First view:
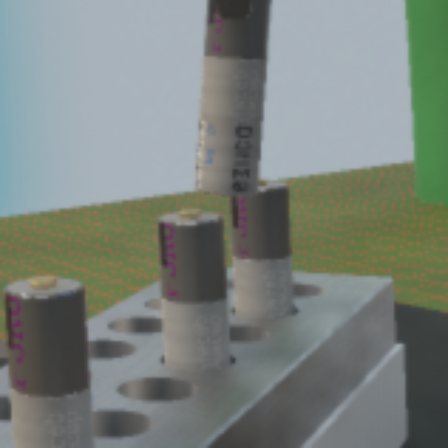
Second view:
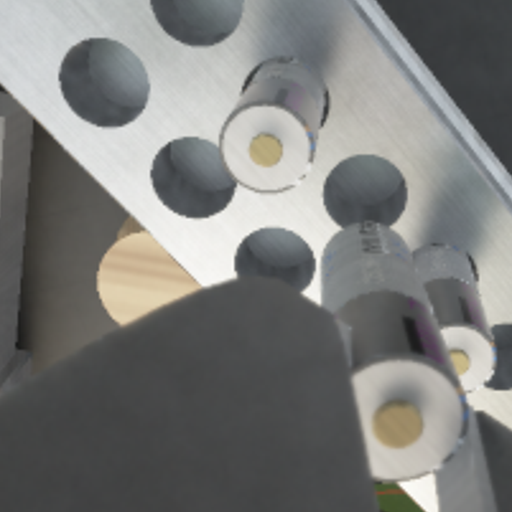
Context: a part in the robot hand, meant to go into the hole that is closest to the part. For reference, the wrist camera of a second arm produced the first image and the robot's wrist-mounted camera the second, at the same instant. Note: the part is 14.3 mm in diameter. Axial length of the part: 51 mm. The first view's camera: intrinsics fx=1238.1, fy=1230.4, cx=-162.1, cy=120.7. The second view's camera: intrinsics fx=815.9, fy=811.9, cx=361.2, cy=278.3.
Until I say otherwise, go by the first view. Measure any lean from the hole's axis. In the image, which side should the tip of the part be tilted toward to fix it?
Right

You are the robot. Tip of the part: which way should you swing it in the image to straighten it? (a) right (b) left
a
